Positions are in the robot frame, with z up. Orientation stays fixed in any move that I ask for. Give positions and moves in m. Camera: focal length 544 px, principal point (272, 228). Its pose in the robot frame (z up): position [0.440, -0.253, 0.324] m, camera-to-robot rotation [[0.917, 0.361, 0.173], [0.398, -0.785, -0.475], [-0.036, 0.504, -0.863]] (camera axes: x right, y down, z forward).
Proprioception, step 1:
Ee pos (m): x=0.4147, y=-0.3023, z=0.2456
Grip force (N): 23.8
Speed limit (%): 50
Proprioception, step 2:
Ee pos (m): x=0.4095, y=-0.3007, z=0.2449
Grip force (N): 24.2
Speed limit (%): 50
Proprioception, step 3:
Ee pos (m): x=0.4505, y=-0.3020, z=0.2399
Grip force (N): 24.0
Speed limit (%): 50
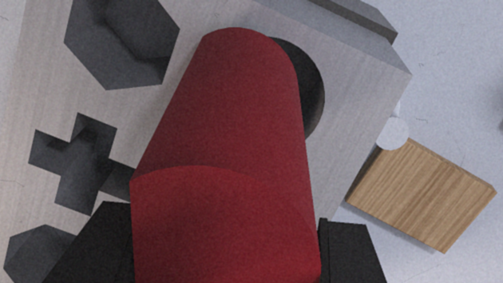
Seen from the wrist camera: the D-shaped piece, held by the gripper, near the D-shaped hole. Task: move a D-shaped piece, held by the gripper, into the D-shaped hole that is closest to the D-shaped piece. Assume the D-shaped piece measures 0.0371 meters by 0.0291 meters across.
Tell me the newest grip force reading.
24.0 N

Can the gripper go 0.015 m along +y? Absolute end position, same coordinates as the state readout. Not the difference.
x=0.4505, y=-0.2870, z=0.2399

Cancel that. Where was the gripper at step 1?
x=0.4147, y=-0.3023, z=0.2456
